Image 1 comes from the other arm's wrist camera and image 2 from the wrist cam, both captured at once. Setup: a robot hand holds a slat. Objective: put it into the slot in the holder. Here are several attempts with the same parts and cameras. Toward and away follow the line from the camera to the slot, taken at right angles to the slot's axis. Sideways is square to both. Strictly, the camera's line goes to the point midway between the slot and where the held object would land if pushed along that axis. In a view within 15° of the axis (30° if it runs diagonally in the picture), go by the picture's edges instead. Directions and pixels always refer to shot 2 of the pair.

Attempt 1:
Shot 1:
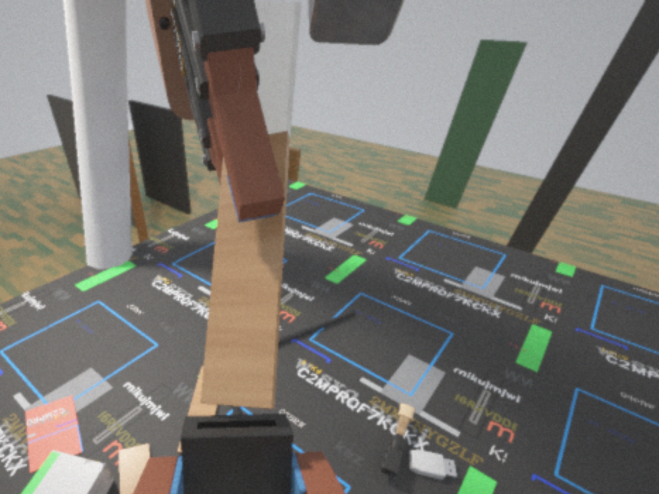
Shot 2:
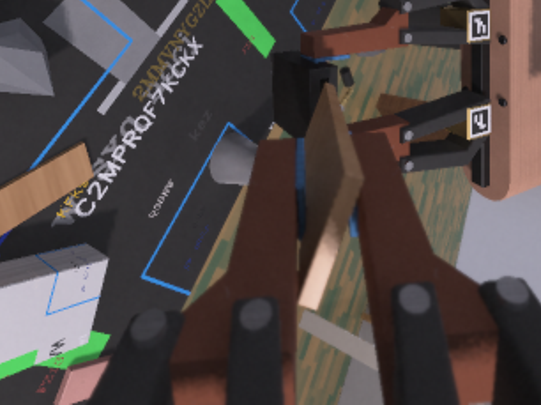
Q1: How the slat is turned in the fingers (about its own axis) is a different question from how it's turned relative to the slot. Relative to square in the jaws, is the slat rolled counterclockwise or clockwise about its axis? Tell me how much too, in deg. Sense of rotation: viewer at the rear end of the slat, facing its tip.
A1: 23° clockwise

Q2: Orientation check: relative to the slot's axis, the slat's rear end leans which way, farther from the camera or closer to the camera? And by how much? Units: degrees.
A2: 25° closer

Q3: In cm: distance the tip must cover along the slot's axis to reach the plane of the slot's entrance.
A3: 0.38 cm

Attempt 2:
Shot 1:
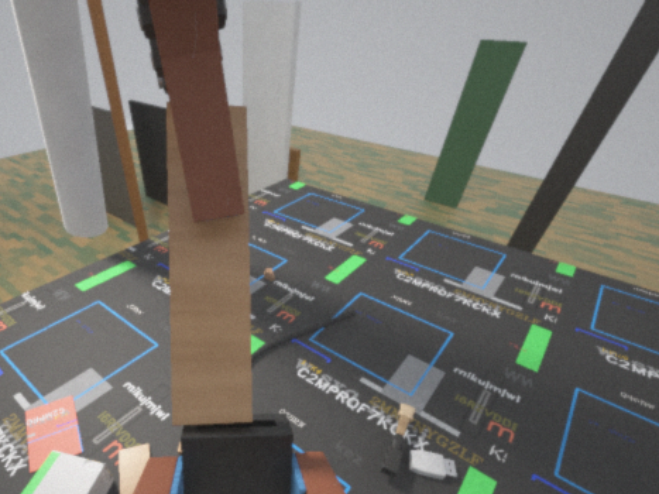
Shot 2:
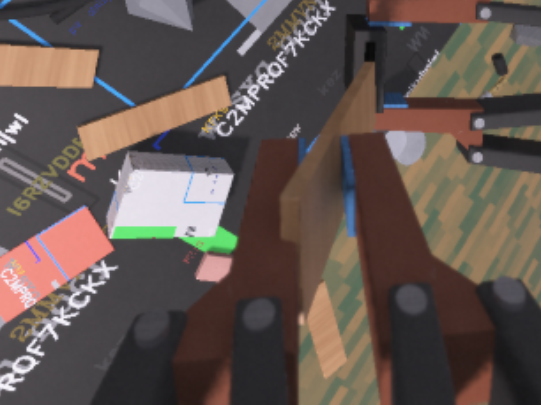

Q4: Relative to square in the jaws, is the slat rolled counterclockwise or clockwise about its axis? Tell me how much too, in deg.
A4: 0°

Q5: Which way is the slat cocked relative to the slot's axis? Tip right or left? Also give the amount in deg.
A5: 15° right

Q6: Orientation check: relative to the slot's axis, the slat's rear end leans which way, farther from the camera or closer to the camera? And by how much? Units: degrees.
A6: 7° closer

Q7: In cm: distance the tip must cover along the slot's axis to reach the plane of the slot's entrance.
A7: 0.12 cm

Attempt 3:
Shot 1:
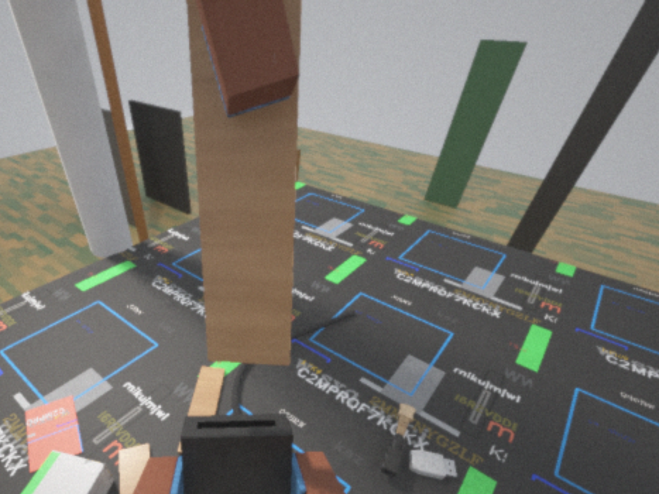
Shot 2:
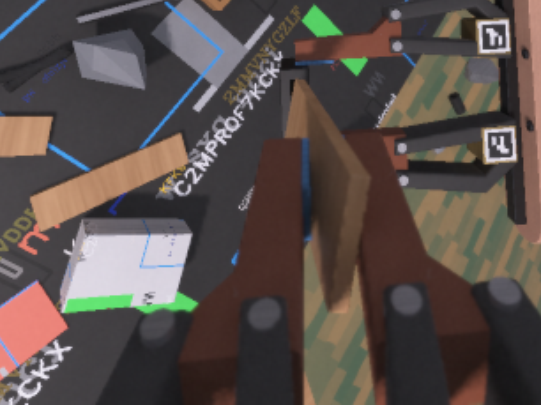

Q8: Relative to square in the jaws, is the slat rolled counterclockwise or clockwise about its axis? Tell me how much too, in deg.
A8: 13° clockwise

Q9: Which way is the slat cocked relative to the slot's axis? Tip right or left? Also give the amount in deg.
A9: 5° left

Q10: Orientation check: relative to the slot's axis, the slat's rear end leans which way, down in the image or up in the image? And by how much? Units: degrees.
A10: 1° down

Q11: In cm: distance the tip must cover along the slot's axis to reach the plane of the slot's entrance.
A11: 2.07 cm

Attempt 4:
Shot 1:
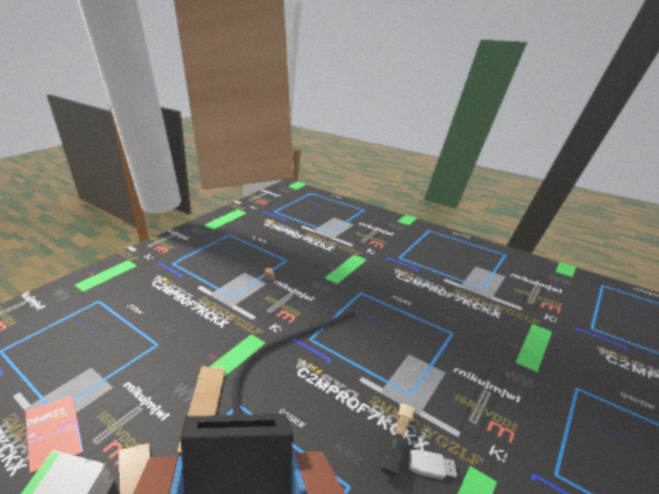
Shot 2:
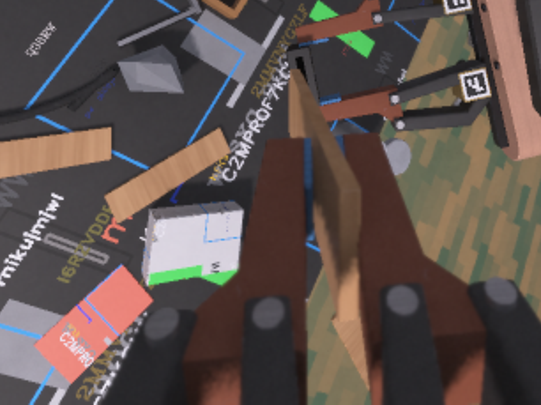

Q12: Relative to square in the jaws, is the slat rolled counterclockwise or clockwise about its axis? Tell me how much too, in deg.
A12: 3° clockwise

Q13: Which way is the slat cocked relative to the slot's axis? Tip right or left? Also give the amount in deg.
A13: 8° left

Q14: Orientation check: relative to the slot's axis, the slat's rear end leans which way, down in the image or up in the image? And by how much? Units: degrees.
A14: 5° down

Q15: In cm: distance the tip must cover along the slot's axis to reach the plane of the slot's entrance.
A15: 6.97 cm

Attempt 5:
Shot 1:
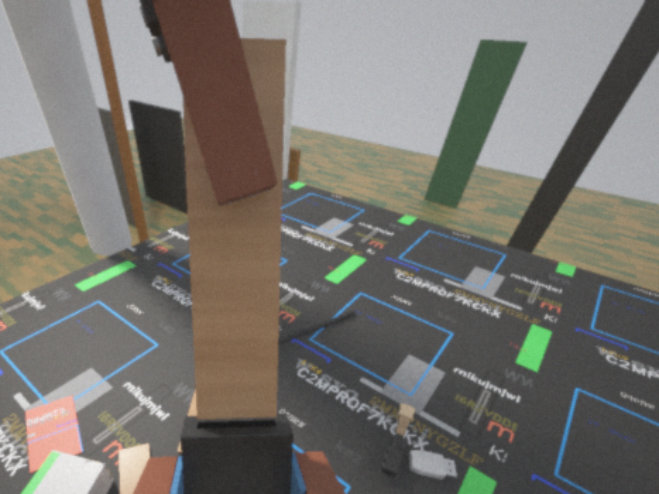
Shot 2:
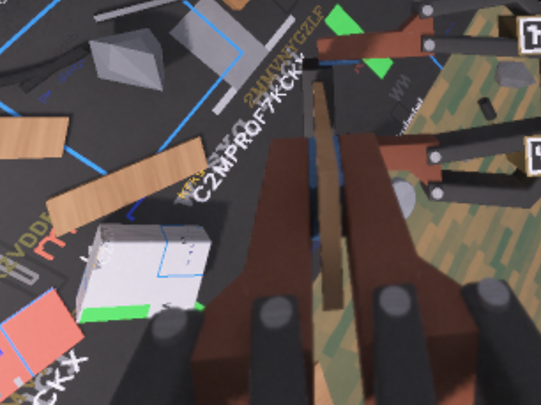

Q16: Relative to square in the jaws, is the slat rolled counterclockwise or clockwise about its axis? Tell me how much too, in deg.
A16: 0°

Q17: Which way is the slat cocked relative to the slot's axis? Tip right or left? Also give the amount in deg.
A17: 0°

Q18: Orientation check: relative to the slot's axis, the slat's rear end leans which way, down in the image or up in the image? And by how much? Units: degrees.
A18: 0°

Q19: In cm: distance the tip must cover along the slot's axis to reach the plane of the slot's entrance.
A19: 0.30 cm

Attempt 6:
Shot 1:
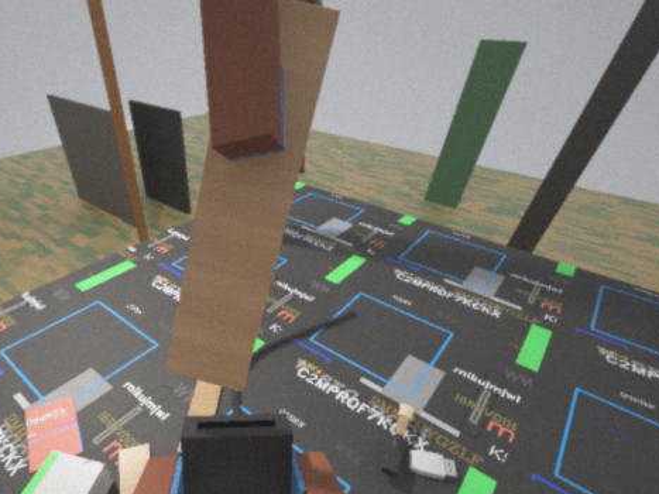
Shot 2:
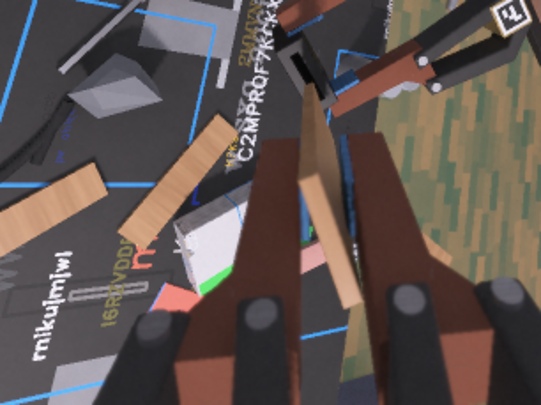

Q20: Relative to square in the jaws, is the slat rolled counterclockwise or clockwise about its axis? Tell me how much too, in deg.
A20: 18° counterclockwise

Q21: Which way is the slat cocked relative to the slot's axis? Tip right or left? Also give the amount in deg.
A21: 3° right

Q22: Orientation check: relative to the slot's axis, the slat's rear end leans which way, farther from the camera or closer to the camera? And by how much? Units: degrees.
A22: 13° closer

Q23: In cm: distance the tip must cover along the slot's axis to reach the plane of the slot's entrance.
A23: 1.43 cm
